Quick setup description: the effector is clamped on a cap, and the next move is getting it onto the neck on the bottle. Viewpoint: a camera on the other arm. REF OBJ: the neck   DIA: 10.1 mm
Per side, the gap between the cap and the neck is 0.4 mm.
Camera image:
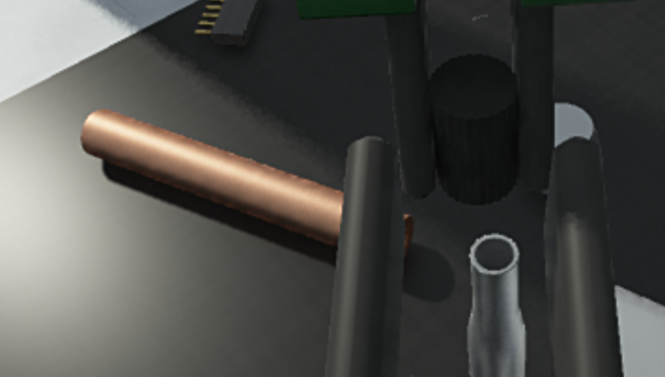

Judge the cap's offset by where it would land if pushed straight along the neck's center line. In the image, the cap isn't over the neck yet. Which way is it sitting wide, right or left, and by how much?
Left, 3 mm

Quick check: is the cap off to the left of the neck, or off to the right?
It's off to the left.

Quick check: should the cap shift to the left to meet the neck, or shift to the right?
It should shift to the right.
